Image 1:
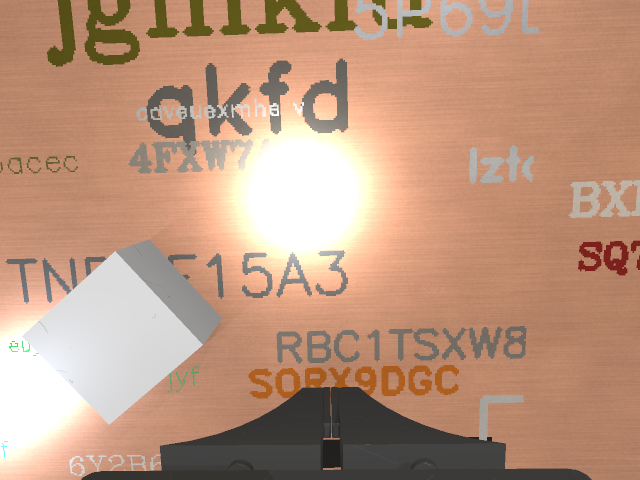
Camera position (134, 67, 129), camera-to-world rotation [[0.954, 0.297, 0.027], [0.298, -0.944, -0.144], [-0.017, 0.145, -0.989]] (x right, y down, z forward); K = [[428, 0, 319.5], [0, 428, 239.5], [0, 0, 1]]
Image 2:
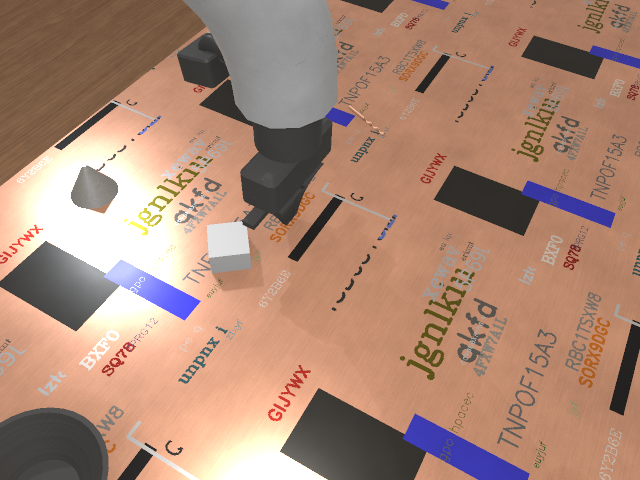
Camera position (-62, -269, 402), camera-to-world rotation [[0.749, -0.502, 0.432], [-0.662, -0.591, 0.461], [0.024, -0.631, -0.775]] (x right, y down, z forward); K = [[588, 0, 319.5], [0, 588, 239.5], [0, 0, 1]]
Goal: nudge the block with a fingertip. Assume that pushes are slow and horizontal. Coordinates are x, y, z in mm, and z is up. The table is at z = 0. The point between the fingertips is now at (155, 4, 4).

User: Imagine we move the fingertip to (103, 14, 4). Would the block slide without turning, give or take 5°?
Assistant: No

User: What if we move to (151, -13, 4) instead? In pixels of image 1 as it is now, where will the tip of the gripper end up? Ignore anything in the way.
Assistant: (300, 434)
